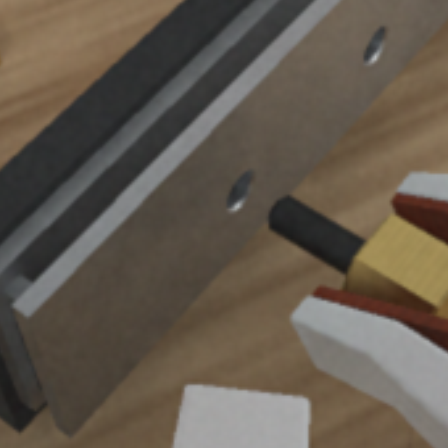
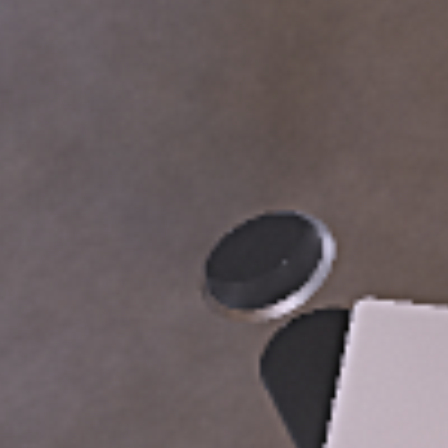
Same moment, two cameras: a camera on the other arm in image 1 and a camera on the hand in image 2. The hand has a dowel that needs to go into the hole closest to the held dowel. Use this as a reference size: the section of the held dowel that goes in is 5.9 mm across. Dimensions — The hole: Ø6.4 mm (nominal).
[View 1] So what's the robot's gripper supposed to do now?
It's lined up and straight, so push it straight in.
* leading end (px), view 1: (276, 210)
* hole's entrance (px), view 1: (241, 190)
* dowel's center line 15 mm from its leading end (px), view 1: (361, 261)
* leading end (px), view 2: (309, 343)
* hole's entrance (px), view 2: (267, 267)
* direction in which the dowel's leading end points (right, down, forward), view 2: [-0.41, -0.54, 0.74]
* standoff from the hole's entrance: 6.3 mm
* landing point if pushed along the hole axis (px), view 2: (267, 263)
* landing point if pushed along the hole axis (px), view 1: (242, 189)
